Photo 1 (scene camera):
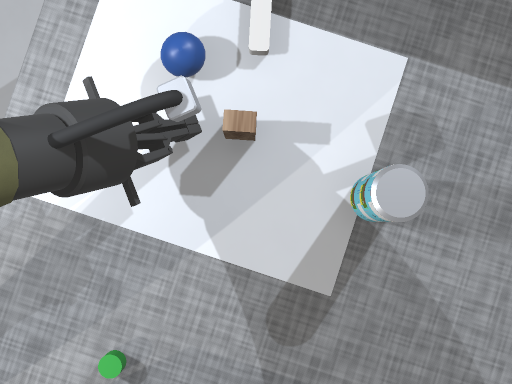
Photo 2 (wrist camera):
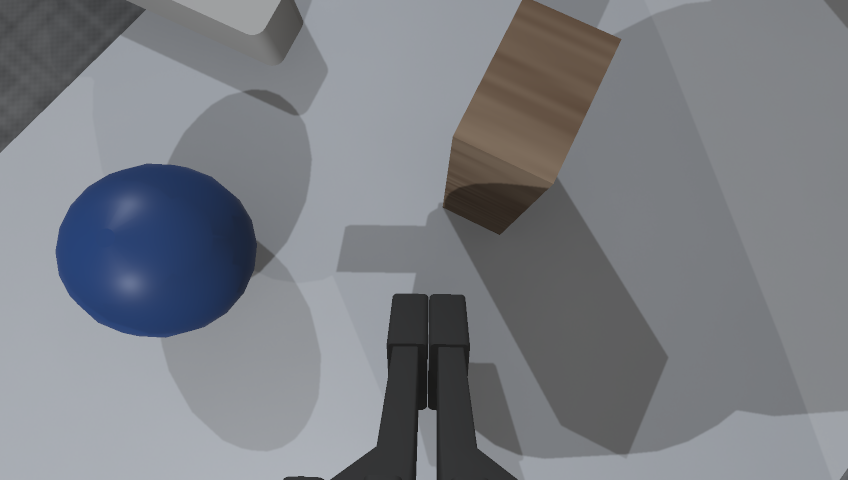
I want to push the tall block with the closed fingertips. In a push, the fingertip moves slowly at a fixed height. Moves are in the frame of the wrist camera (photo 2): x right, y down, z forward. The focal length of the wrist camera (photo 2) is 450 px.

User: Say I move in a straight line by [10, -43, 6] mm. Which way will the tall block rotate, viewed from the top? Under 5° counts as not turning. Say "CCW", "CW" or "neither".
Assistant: CW
